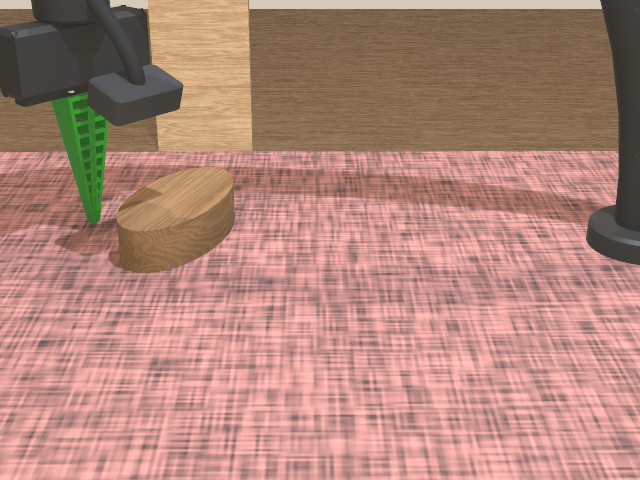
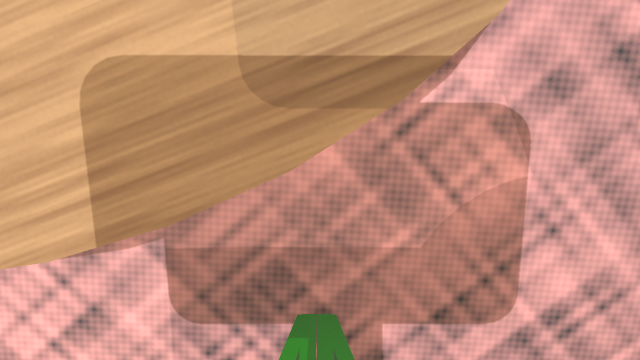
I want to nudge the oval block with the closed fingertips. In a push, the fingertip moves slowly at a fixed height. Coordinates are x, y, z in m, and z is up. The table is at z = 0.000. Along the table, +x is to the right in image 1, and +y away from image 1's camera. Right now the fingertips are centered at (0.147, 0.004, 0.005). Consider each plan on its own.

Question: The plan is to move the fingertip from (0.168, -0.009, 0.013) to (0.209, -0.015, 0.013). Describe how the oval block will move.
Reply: It slides along with almost no turn.

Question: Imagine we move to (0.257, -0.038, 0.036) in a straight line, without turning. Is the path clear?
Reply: No

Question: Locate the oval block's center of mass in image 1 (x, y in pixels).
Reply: (178, 216)

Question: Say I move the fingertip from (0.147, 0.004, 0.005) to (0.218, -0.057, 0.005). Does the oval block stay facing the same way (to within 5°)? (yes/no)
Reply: no

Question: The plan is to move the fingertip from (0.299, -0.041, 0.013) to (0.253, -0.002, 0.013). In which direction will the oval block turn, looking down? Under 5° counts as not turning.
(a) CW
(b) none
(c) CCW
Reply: c

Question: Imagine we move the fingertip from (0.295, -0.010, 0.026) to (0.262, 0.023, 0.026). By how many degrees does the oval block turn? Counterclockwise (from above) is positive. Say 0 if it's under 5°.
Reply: 16

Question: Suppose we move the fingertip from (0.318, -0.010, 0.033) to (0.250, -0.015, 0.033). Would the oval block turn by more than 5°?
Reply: No

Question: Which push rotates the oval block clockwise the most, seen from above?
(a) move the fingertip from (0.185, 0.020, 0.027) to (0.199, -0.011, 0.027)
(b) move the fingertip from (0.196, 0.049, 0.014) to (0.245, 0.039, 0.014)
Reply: (b)
